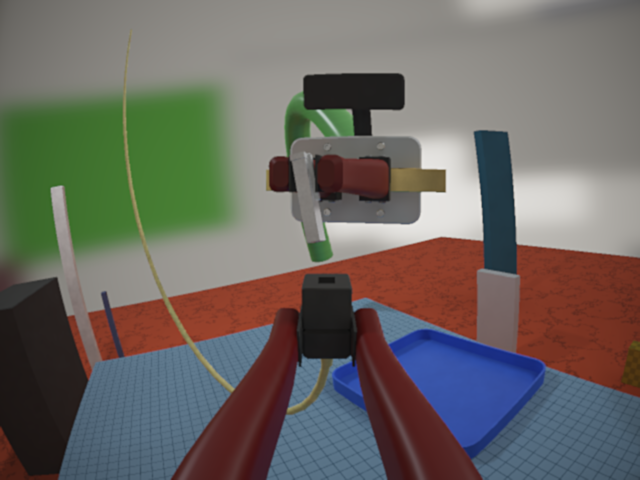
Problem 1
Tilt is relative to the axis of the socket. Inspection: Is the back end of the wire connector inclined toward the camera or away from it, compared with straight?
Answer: The back end is inclined 12° away from the camera.

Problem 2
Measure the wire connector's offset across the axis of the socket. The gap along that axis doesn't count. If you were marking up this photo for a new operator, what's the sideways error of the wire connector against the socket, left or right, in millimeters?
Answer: Left, 3.3 mm

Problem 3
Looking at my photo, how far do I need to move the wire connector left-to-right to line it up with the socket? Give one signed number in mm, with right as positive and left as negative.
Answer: +3.3 mm

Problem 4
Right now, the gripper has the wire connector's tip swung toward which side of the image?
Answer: Right

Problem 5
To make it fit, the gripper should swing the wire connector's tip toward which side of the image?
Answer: Left

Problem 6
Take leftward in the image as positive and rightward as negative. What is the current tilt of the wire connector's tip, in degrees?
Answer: -10°

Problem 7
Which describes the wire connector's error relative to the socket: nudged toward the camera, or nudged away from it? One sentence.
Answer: It's nudged away from the camera.
